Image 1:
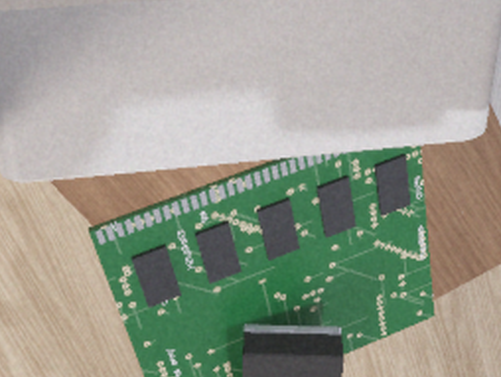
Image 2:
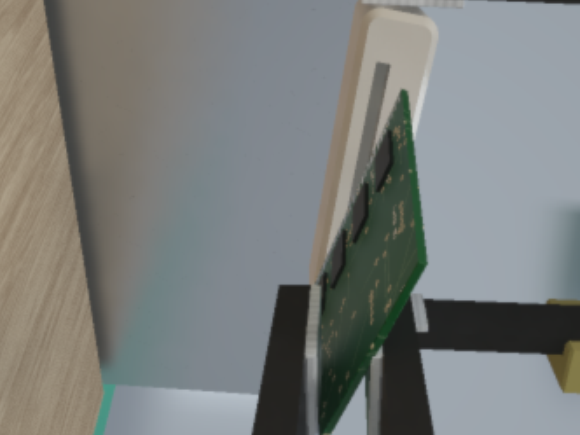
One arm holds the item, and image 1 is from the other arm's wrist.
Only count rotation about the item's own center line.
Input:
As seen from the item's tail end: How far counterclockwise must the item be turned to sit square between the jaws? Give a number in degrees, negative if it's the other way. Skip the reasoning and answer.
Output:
20

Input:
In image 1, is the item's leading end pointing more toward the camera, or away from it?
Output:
Toward
